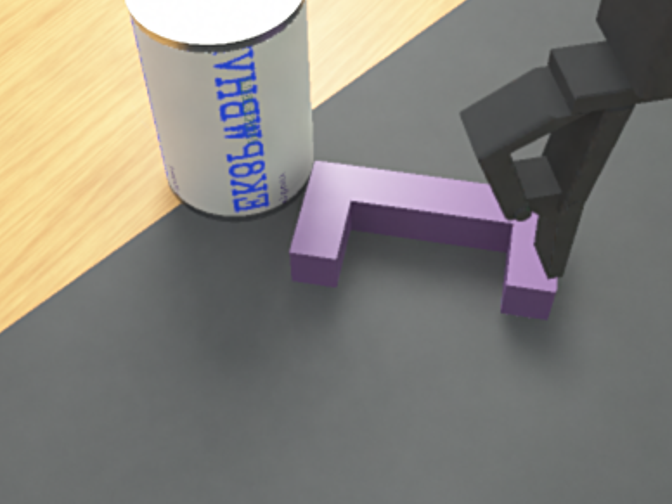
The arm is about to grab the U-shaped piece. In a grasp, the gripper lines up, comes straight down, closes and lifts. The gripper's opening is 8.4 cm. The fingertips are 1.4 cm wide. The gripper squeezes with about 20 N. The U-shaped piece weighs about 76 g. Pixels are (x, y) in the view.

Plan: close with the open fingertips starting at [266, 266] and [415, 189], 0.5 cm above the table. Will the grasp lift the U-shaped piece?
No
